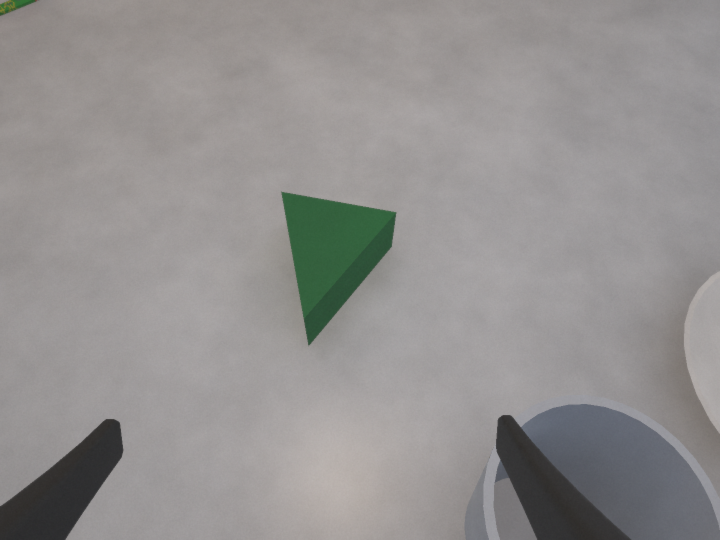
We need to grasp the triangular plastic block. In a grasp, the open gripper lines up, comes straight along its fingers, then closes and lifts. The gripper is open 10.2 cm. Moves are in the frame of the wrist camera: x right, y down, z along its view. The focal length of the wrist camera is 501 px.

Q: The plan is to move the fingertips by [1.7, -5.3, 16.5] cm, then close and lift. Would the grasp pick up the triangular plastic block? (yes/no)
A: yes

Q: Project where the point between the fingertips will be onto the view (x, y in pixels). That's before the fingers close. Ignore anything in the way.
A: [366, 256]

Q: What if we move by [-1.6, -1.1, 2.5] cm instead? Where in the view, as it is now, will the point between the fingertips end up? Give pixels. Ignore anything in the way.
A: [269, 374]

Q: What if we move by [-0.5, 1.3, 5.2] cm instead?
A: [311, 422]

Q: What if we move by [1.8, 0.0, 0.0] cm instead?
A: [376, 434]

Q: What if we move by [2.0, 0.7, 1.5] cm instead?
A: [382, 442]
